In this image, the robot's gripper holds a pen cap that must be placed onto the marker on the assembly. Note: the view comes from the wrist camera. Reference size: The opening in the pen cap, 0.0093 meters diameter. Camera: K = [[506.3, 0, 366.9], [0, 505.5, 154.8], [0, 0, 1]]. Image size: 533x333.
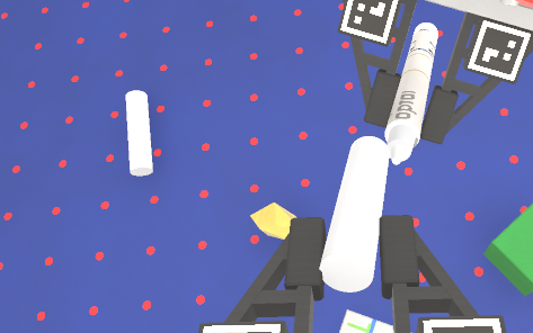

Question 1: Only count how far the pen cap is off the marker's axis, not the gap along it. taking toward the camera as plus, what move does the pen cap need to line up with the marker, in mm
-1 mm

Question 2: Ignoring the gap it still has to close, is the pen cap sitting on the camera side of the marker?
Yes

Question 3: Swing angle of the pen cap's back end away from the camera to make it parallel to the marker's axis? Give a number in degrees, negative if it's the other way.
1

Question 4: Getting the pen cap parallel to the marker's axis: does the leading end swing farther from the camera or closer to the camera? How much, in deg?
1 degree closer

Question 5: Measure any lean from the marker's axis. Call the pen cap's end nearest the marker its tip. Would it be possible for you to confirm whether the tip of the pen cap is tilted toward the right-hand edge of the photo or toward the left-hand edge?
It is tilted toward the left-hand edge.
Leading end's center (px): (369, 152)
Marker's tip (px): (396, 161)
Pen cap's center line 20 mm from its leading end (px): (362, 191)
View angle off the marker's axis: 33 degrees
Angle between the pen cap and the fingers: 17 degrees
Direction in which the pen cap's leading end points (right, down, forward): [0.11, -0.52, 0.84]
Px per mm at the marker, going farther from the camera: 2.8
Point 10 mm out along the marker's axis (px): (391, 179)
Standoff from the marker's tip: 2 mm
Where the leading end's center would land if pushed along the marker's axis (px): (370, 149)
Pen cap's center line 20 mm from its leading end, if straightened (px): (357, 191)
